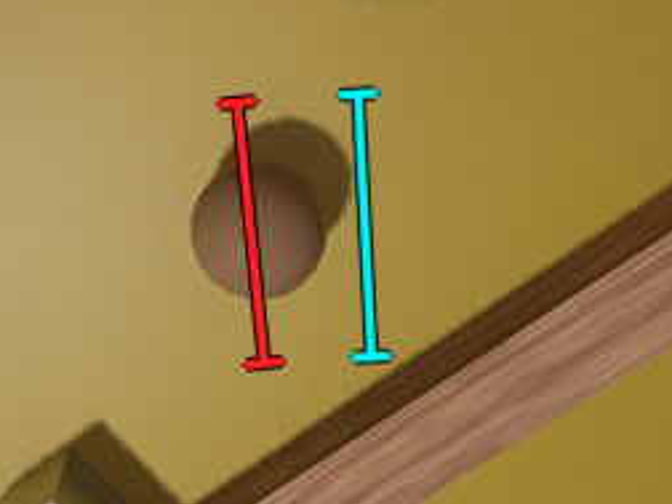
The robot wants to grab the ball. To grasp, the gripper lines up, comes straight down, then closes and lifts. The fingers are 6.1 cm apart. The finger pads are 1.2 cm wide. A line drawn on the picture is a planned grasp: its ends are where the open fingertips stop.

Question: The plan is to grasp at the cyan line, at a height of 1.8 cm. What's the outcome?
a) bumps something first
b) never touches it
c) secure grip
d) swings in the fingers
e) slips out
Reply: b
